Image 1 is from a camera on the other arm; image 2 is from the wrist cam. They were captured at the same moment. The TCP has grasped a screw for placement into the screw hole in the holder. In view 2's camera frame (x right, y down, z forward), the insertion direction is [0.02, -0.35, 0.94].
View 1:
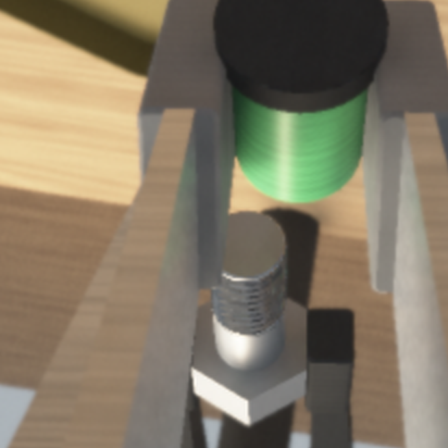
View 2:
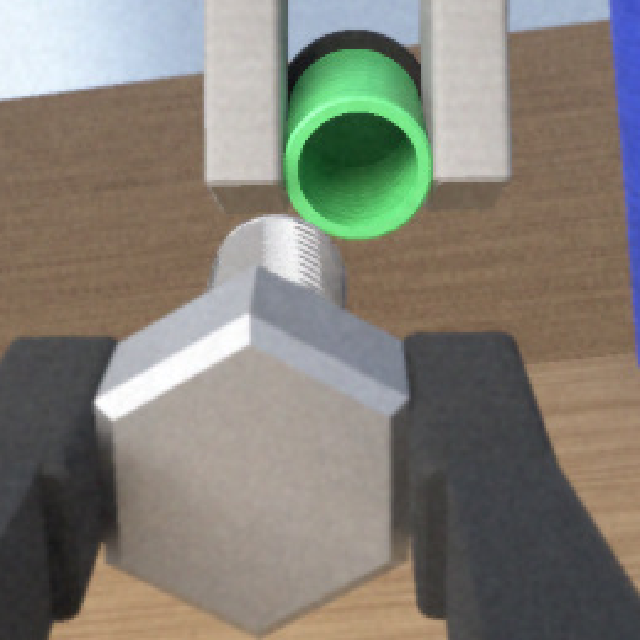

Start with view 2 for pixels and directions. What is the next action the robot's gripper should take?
Swing the screw's back end 4° to the far side, pivoting on its tip. Shift the screw 7.4 mm right and 0.9 mm to the near side. Then push it straight in.
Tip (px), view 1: [246, 243]
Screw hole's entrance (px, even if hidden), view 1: [298, 147]
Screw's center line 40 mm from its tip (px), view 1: [251, 361]
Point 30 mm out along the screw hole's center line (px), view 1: [297, 253]
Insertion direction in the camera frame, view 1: [0.01, -0.61, -0.79]
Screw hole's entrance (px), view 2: [358, 170]
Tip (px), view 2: [278, 276]
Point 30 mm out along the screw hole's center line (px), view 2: [364, 274]
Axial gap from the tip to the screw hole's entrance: 28.5 mm
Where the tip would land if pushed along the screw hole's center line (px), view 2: [287, 177]
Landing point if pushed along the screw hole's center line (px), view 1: [240, 141]
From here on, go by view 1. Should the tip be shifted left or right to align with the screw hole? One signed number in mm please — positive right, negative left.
7.4
